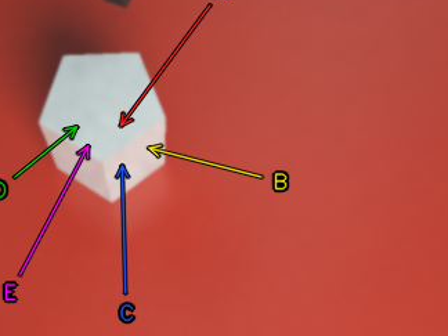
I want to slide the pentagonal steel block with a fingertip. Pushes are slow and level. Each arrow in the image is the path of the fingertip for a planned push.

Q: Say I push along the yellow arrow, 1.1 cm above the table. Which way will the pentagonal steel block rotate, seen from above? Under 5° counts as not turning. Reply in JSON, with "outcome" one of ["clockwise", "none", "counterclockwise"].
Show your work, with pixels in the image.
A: The push goes from [261, 177] to [149, 148].
In the image, it goes mostly left.
The center of mass is at [106, 126]. Projected to the push's height, it's at [108, 137].
The push's line passes through the center of mass.
Pushing left, through the center of mass, slides it with almost no turn.
Answer: {"outcome": "none"}
